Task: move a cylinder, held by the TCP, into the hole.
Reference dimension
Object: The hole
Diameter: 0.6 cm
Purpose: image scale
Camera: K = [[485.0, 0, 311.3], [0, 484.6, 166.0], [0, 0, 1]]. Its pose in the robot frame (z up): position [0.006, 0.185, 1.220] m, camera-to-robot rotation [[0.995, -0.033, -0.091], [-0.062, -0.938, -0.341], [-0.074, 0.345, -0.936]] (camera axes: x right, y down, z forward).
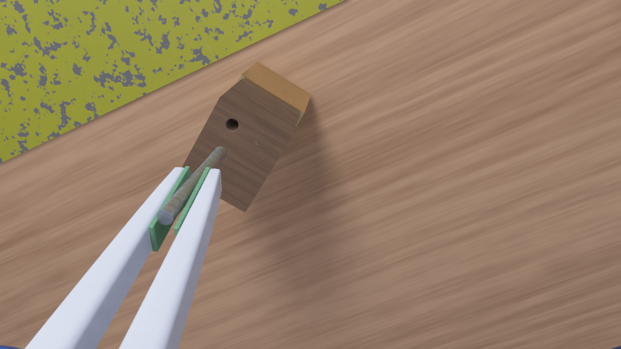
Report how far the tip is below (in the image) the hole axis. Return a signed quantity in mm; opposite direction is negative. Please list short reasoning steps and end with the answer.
Tip at [220, 152], hole at [232, 125]
Gap along the axis ≈ 25.6 mm
Pushed straight in, it lands at [234, 135]
Its miss has a component of 10.5 px toward the bottom of the picture
Scale that way ≈ 1.99 px/mm
Offset = 10.5 / 1.99 = 5.3 mm
So: 5.3
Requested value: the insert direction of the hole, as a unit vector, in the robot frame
[0.00, 0.00, -1.00]
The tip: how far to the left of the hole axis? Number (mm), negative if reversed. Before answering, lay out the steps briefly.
Tip at [220, 152], hole at [232, 125]
Gap along the axis ≈ 25.6 mm
Pushed straight in, it lands at [234, 135]
Its miss has a component of 1.2 px right
Scale that way ≈ 2.03 px/mm
Offset = 1.2 / 2.03 = 0.6 mm
So: -0.6
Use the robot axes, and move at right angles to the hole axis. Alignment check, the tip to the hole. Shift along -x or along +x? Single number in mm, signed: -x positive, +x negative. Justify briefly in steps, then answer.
Move right ≈ -0.6 mm, along [1.00, -0.06, 0.00]
Move toward the bottom of the picture ≈ -5.3 mm, along [-0.06, -1.00, 0.00]
x: -0.6 × 1.0 + -5.3 × -0.06 = -0.3 mm
So: 0.3
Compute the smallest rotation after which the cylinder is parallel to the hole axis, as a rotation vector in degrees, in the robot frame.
[0, 1, 0]
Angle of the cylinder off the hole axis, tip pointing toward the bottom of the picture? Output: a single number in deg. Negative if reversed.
0
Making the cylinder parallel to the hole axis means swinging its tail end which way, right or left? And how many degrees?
1° right
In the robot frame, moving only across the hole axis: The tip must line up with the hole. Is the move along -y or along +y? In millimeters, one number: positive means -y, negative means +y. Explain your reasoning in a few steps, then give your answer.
Move right ≈ -0.6 mm, along [1.00, -0.06, 0.00]
Move toward the bottom of the picture ≈ -5.3 mm, along [-0.06, -1.00, 0.00]
y: -0.6 × -0.06 + -5.3 × -1.0 = 5.3 mm
So: -5.3
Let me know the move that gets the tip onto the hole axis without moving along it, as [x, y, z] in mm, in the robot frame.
[-0.3, 5.3, 0.0]
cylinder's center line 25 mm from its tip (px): [203, 172]
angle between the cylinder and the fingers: 8°
